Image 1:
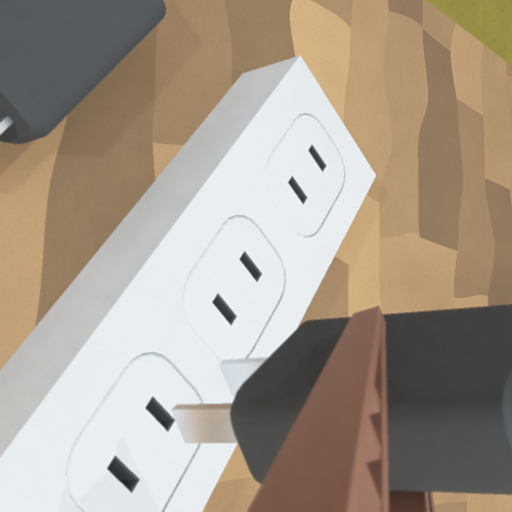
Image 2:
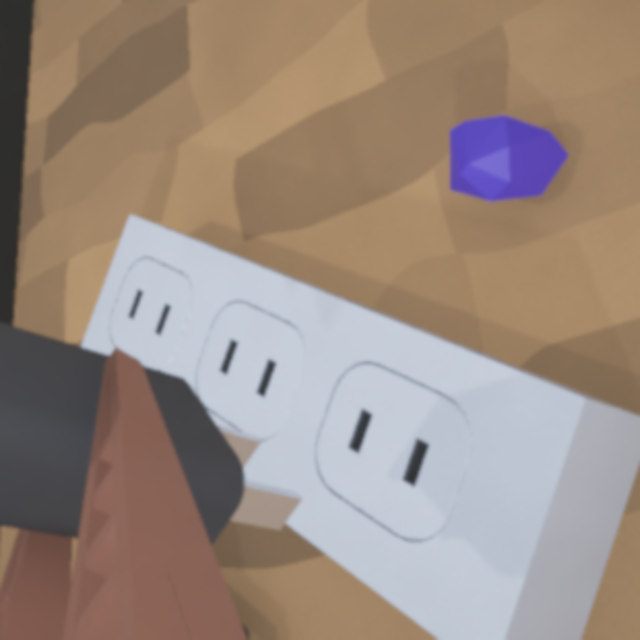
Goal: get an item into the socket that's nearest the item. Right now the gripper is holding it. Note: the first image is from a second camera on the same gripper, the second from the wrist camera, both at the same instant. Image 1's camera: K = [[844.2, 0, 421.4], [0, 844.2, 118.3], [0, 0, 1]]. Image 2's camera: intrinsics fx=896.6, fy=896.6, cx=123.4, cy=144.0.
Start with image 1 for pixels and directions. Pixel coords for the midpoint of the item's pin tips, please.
[203, 399]
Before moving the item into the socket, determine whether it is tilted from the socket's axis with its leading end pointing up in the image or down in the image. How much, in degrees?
Up, 1°
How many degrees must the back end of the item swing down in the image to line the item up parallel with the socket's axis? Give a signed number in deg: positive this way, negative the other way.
-1
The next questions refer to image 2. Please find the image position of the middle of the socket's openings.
[387, 446]
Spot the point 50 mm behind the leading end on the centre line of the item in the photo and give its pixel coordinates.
[7, 419]
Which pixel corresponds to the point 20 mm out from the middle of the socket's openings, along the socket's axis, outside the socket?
[308, 427]
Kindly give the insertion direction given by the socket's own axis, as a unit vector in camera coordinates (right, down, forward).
[0.79, 0.32, 0.52]
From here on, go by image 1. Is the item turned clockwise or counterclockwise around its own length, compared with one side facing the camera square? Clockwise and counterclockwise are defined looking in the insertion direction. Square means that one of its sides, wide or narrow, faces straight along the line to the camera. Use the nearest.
Counterclockwise
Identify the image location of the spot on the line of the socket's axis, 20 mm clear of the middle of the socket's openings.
[220, 441]
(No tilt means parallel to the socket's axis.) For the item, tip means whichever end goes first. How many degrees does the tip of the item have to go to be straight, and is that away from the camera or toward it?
2°, away from the camera
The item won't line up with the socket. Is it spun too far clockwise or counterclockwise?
It's spun 18° too far clockwise.
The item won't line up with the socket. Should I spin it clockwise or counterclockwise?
Spin it 18° counterclockwise.
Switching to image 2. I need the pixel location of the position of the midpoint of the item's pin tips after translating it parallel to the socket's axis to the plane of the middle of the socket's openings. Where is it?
[363, 498]
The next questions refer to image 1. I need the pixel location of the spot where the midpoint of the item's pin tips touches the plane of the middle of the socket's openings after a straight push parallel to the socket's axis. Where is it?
[112, 404]
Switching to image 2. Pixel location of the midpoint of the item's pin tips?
[269, 481]
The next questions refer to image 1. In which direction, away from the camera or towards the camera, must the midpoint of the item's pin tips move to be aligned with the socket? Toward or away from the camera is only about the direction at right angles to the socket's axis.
Away
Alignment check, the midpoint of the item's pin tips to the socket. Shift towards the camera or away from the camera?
Away
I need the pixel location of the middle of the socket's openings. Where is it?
[142, 443]
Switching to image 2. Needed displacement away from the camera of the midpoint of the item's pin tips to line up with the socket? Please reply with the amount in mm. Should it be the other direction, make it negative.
-4
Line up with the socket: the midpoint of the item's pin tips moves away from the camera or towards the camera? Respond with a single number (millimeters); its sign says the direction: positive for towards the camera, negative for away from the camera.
4
